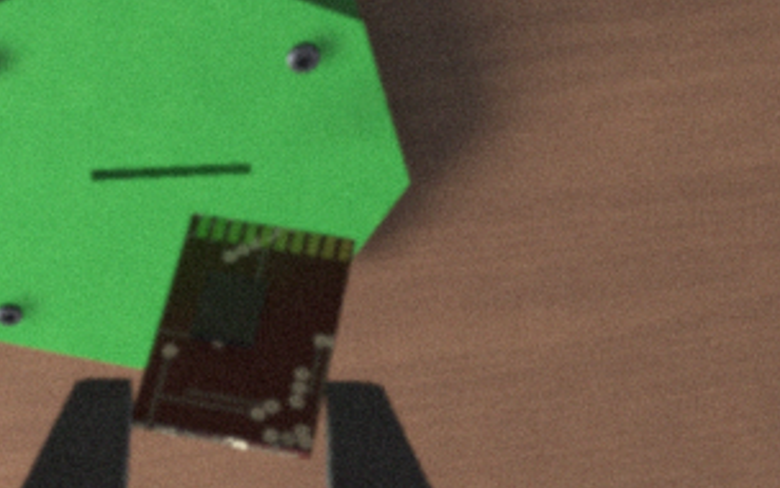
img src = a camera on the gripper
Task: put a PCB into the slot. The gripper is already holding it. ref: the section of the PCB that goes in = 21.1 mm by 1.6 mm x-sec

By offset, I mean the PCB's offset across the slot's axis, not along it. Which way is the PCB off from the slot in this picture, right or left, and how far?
Right, 11.4 mm

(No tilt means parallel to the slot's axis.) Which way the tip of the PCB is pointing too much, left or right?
It points too much to the right.

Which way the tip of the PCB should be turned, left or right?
It should be turned to the left.

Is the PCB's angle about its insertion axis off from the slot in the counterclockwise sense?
Yes.

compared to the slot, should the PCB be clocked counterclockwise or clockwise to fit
clockwise
